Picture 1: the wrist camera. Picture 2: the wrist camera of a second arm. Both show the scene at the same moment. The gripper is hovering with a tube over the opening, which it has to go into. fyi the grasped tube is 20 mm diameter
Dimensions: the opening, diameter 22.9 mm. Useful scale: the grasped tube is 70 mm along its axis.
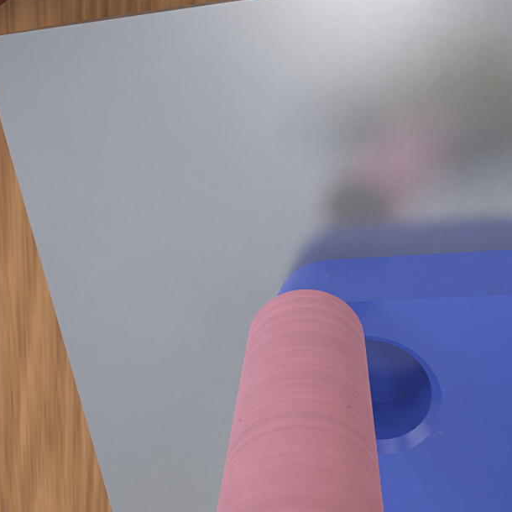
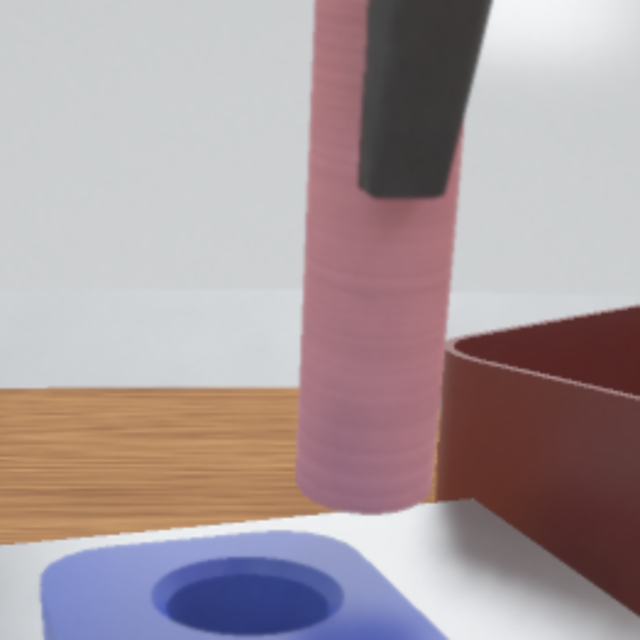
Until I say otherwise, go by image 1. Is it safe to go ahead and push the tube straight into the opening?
Not yet. Tilt the tube's rear end 11 degrees left, pivoting on its tip. Shift the tube 14.2 mm right and 15.8 mm away from the camera. Then push it straight in.

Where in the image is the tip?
(306, 341)

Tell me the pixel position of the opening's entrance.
(372, 397)

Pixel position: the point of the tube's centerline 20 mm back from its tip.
(303, 415)

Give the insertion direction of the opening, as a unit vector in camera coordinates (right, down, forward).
[0.19, -0.32, 0.93]

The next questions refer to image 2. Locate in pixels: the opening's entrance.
(247, 593)

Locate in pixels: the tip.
(363, 480)

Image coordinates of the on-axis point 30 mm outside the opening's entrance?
(248, 382)

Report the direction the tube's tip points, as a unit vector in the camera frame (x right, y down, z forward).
[-0.04, 0.89, 0.46]

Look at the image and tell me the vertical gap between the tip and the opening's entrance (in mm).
12.3 mm

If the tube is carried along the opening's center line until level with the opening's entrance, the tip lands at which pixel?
(360, 558)

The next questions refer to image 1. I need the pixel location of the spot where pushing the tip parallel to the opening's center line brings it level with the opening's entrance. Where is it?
(319, 307)

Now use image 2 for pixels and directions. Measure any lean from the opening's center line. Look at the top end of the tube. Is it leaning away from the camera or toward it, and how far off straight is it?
Toward the camera, 11 degrees

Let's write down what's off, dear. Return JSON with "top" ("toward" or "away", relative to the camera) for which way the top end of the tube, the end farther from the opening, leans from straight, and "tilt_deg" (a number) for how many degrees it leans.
{"top": "toward", "tilt_deg": 11}

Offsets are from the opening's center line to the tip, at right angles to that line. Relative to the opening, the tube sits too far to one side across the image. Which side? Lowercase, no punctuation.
right
